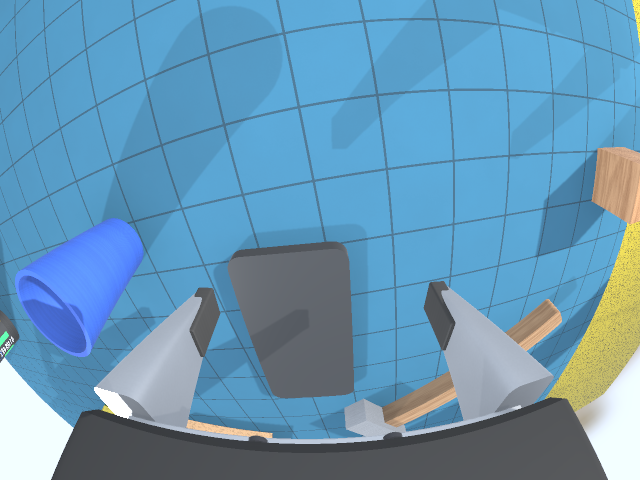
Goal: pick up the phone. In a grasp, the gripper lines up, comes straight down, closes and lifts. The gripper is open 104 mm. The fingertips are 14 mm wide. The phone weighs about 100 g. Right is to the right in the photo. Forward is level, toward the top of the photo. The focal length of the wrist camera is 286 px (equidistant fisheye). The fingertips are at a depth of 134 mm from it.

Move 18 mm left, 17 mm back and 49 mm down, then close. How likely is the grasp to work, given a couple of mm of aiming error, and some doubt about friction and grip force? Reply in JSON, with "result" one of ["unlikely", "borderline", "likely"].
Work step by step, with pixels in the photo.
Open fingertips: (217, 273) and (371, 270)
Their height above the table: 7 mm
Way in: clear.
The fingers overlap it by 3 mm from their tips.
Width at the pads: 79 mm
Once gripped, the pads press on it head-on.
Weight: about 100 g
Center of mass: (302, 339), 65 mm horizontally from the middle of where it's gripped
The pads can hold that.
Answer: {"result": "likely"}

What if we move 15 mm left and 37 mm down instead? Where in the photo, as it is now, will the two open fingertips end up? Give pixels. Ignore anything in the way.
(211, 262) and (383, 258)

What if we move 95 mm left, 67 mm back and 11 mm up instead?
(117, 372) and (251, 392)

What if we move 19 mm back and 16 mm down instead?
(231, 308) and (410, 304)

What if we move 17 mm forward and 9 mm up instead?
(203, 284) and (440, 277)

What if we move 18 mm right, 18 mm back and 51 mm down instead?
(269, 274) and (422, 269)

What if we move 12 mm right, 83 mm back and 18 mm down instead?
(265, 372) and (408, 366)
